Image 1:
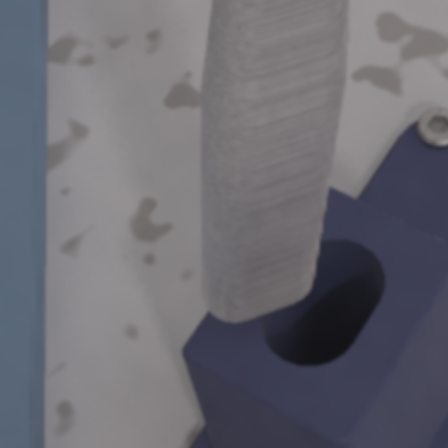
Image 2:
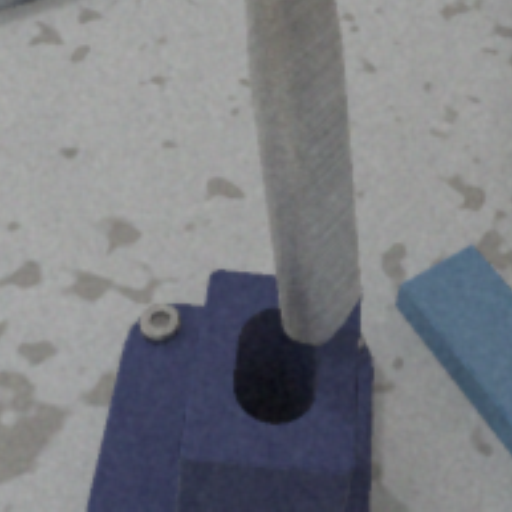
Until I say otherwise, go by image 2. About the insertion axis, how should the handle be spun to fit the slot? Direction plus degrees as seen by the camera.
CCW 36°
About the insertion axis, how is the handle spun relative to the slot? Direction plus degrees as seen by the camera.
CW 36°
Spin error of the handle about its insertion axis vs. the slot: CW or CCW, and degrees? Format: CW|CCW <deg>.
CW 36
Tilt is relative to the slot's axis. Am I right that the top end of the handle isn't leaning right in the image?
Yes
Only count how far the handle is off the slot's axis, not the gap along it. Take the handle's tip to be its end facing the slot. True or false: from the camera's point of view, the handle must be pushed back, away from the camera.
False
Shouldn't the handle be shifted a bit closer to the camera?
Yes
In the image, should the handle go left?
Yes
